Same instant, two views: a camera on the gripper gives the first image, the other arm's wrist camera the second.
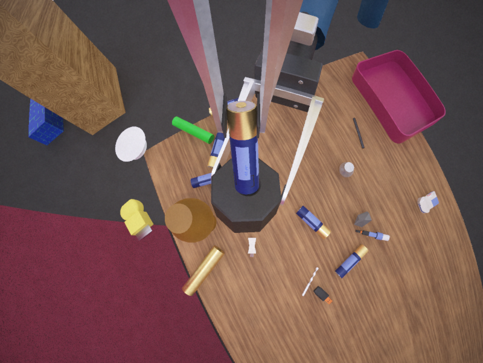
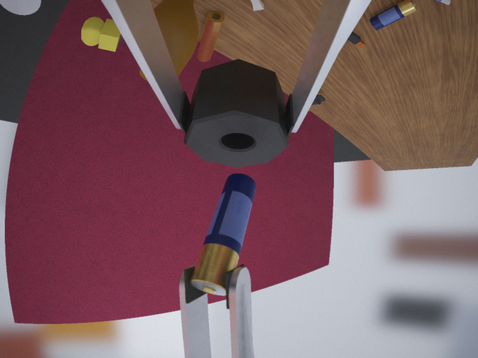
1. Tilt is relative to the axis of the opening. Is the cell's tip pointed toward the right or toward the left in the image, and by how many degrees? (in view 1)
Toward the right, 3.2°

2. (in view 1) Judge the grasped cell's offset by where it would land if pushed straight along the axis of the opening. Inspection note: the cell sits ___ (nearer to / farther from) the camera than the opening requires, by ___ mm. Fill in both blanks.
Nearer to, 11.4 mm

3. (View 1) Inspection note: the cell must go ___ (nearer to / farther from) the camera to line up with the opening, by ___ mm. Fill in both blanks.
Farther from, 11.4 mm

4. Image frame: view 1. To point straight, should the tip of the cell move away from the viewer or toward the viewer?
away

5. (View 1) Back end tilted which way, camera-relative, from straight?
Away from the camera.

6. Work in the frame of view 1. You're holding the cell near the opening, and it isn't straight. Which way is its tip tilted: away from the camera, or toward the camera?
toward
